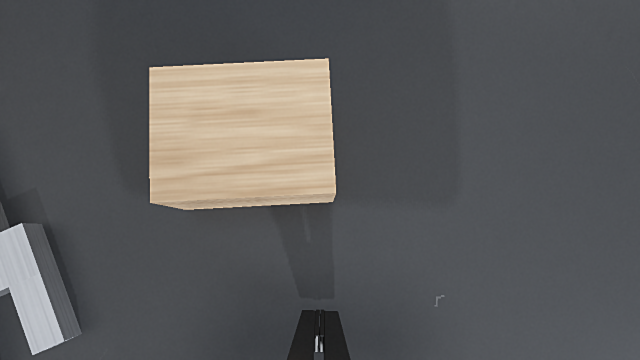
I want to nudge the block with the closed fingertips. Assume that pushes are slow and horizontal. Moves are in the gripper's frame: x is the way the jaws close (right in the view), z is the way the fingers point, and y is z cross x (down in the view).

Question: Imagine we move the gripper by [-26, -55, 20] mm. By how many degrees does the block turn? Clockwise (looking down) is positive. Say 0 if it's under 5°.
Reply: 0

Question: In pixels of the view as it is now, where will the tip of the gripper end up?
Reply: [263, 171]

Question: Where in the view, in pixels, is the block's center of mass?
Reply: [250, 141]

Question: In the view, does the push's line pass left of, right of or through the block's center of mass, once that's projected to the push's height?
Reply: Through it
